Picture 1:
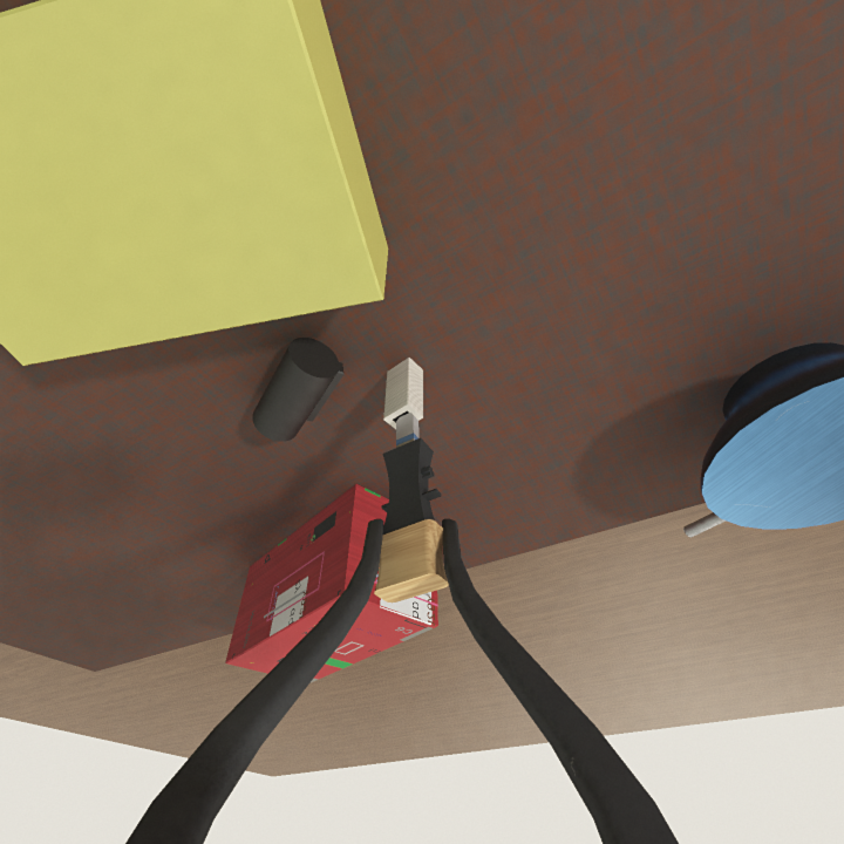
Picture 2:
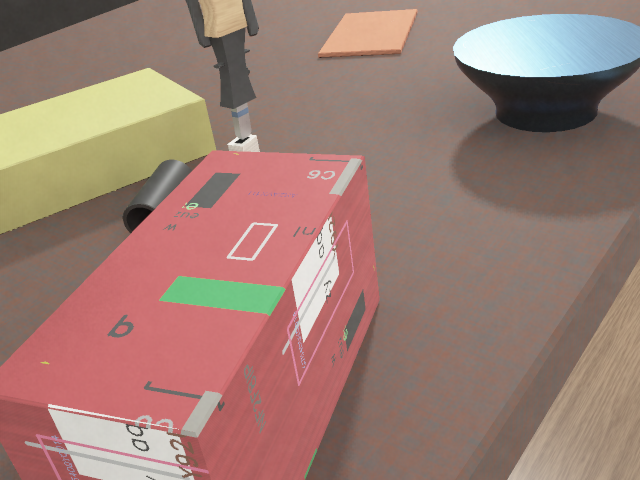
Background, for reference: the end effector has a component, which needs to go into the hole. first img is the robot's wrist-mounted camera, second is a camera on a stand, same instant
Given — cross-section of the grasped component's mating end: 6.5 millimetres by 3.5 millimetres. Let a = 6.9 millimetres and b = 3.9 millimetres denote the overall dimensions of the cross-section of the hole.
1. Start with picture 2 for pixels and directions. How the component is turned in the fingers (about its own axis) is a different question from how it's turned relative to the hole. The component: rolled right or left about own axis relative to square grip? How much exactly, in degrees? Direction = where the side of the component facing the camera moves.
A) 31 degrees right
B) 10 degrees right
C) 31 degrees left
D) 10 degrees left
A

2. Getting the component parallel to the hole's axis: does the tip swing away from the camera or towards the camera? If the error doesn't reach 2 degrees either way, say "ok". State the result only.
ok

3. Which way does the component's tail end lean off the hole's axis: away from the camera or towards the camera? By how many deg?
away, 1 degree

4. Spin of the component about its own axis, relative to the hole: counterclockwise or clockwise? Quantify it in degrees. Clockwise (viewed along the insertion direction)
clockwise, 9 degrees

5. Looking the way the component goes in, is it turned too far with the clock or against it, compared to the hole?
With it

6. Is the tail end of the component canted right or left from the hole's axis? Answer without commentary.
right

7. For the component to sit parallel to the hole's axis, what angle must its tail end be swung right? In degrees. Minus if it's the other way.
-2

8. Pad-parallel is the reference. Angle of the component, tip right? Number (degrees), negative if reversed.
-2

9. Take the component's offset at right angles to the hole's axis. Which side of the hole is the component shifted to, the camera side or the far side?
The far side, 1 mm.

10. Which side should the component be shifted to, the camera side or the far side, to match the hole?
The camera side, 1 mm.

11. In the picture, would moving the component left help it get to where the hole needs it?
Yes
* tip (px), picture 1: (407, 416)
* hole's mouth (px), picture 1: (403, 418)
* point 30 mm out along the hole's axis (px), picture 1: (400, 491)
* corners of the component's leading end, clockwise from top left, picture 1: (399, 417), (411, 412), (414, 416), (403, 421)
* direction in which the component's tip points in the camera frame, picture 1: [-0.04, -0.72, 0.70]
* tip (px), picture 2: (244, 137)
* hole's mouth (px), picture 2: (242, 139)
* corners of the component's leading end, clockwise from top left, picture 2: (238, 138), (245, 134), (249, 135), (242, 139)
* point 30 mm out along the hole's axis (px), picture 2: (228, 72)
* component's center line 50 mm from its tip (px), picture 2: (224, 19)
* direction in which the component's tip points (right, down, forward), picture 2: [0.10, 0.85, 0.52]
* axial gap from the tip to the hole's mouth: 0 mm
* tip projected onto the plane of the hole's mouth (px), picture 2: (244, 138)
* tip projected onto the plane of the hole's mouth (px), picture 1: (407, 415)
